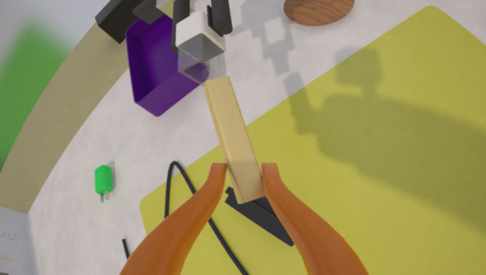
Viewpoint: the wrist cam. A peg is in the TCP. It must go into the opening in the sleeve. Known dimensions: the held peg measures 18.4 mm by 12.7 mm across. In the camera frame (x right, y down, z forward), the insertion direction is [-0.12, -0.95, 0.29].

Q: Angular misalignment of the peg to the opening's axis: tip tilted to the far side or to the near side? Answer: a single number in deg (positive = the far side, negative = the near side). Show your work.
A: If it were straight, the peg would be seen about 60° from end-on
It's seen about 64° from end-on
Its tail end leans 64 - 60 = 4° to the far side, so its tip points to the near side
Answer: -4

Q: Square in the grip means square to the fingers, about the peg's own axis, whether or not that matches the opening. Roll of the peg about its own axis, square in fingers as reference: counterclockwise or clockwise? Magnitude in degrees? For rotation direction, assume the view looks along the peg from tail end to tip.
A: Clockwise, 7°

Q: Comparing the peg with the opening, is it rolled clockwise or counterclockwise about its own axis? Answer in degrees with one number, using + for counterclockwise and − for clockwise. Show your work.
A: Across its tip, its midline runs from (204,89) to (228,83)
Matched to the opening, that would run from (207,92) to (226,81)
So it's rolled about 35° clockwise
Answer: -35

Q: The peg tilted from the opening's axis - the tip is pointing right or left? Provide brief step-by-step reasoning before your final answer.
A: Tip at (216,86)
50 mm back along its center line: (246,180)
If it were straight, that would be at (226,184)
The difference has a component of 20.7 px right
At about 2.17 px/mm, that's 20.7 / 2.17 = 9.5 mm
Its tail end leans asin(9.5 / 50) = 11° that way, so its tip points left
Answer: Left

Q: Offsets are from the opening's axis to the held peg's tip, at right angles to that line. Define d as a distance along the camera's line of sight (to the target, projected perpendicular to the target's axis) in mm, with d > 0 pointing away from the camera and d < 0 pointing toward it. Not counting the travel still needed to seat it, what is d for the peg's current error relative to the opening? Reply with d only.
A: -5.5

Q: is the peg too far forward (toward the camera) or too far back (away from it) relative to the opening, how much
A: too far forward, 5.5 mm
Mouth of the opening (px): (202,73)
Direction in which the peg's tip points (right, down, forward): [-0.30, -0.93, 0.21]
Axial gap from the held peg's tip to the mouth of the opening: 12.1 mm
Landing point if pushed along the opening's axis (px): (215,67)
